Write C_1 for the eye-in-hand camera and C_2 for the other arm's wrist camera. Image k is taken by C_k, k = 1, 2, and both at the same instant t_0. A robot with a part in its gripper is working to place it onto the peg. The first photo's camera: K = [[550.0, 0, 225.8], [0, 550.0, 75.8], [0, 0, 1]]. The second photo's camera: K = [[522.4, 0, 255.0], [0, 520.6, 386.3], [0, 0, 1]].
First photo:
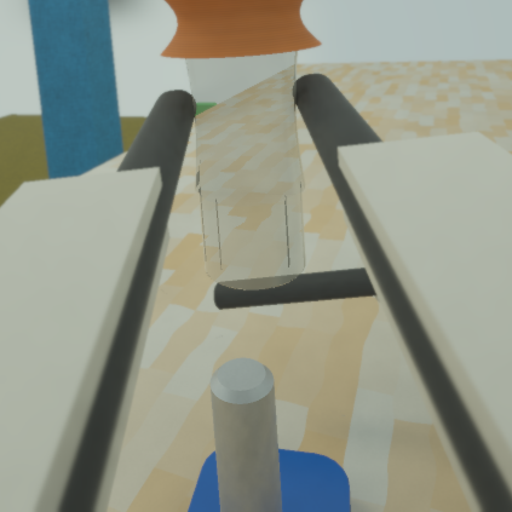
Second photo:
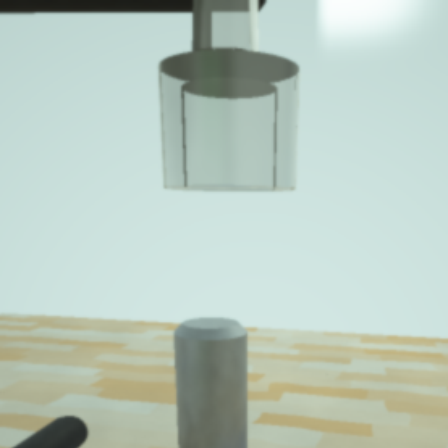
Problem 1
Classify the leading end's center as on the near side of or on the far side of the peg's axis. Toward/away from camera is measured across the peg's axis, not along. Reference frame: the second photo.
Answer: near side

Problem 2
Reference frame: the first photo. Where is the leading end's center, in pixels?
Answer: (255,263)

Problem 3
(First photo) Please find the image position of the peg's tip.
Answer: (241,373)

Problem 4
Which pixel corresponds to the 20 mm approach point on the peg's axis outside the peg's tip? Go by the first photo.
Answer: (236,300)

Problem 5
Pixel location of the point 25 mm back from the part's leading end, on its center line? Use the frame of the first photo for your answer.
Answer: (248,169)

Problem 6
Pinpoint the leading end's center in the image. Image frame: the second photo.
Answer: (230,189)

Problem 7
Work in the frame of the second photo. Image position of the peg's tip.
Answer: (210,322)

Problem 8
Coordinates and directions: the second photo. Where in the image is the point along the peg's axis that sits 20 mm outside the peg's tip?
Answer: (208,228)

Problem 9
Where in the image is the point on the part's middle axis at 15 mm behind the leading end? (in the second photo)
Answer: (229,103)

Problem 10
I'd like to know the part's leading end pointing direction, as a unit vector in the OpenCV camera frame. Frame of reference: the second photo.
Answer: [-0.01, 0.95, 0.32]

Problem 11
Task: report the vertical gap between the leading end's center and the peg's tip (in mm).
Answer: 27.5

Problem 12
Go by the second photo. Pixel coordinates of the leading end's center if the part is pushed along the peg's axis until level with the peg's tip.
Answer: (231,327)

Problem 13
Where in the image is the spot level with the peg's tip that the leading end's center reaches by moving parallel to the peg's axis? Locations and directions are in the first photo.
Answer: (261,362)

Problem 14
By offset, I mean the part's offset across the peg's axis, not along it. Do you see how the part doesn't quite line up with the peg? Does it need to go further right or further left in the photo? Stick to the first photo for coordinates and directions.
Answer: It needs to go further left.

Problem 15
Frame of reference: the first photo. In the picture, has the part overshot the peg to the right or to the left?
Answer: It has overshot to the right.
